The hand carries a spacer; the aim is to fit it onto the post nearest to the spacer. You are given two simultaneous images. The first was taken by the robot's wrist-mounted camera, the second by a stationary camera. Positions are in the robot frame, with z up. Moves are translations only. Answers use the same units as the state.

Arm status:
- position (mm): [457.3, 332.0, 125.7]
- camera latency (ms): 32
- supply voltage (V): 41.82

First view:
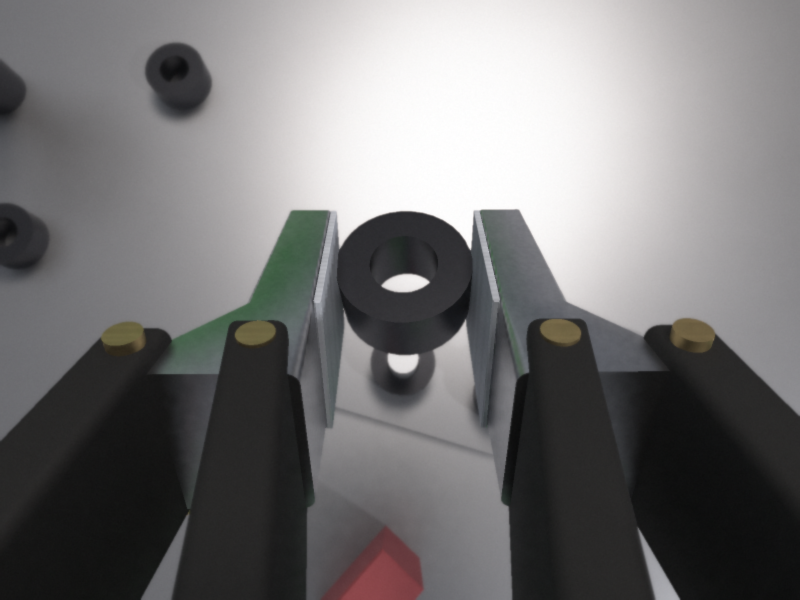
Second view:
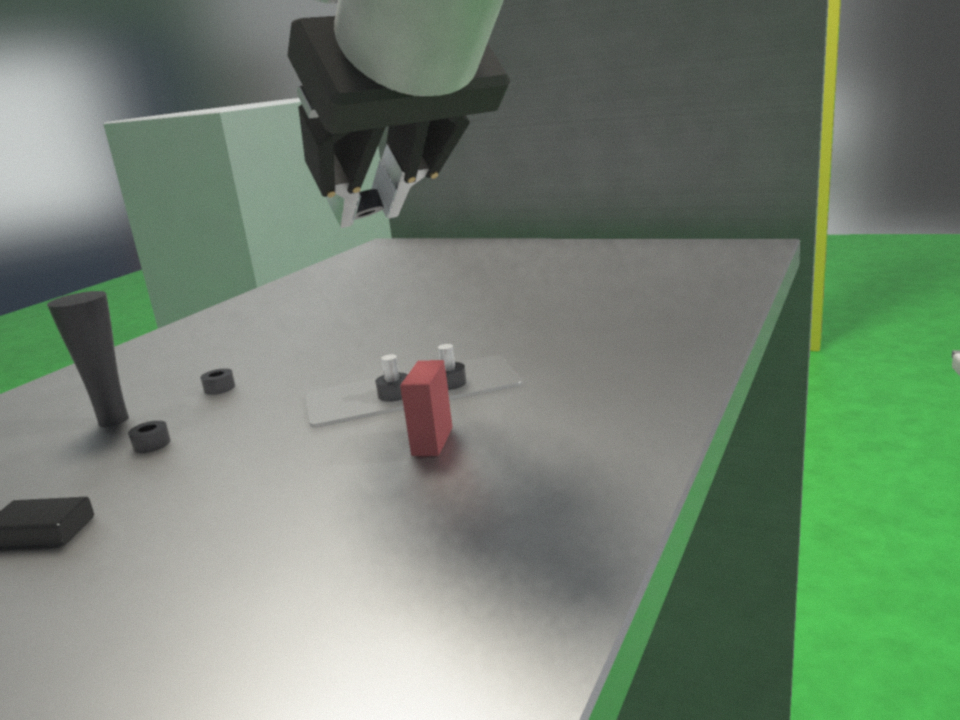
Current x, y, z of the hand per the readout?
[457.3, 332.0, 125.7]
